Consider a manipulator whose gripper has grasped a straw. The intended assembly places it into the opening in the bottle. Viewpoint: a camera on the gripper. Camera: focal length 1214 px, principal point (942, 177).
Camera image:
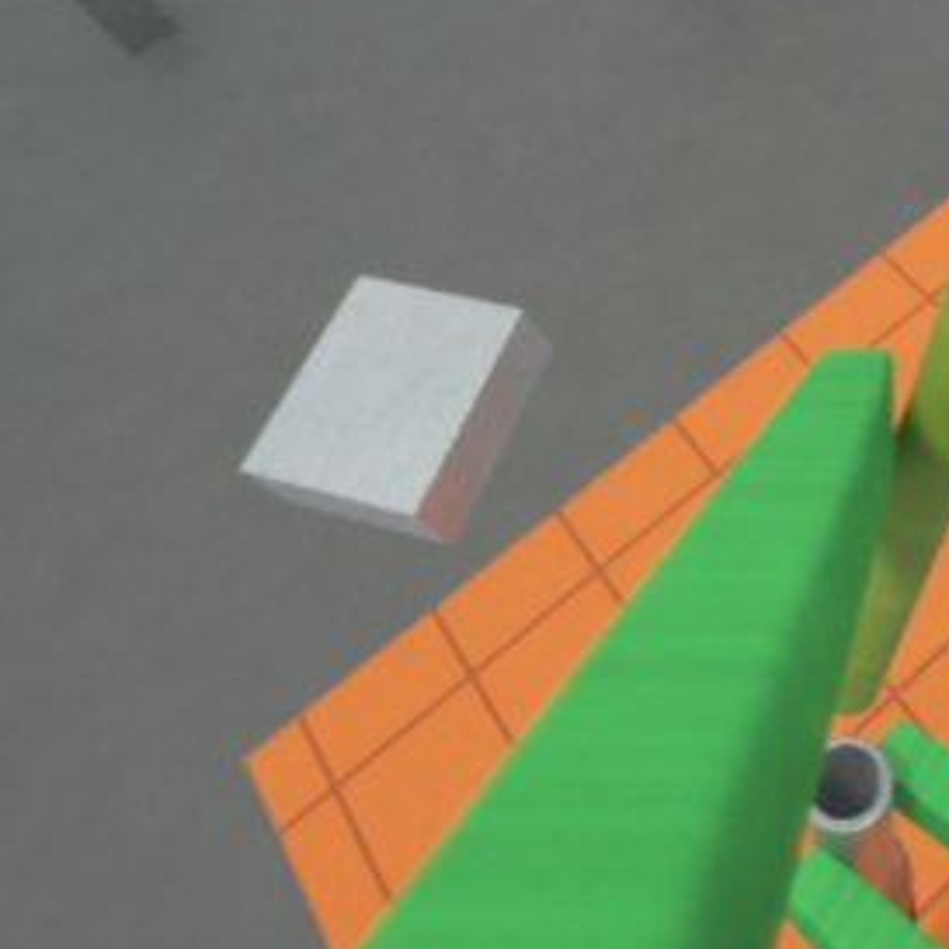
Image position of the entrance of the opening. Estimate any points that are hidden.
(844, 781)
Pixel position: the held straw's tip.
(845, 682)
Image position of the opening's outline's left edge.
(808, 789)
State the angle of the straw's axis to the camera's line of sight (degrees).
27
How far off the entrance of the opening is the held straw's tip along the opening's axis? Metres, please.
0.0181 m
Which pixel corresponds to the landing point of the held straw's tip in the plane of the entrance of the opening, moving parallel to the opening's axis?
(852, 735)
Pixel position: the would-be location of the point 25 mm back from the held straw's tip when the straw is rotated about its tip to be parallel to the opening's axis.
(834, 597)
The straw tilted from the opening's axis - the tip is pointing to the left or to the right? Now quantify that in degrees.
13 deg left
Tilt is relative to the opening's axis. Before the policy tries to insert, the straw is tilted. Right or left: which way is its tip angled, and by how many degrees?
Left, 13 degrees
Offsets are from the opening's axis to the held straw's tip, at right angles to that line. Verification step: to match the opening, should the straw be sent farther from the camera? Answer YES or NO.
NO
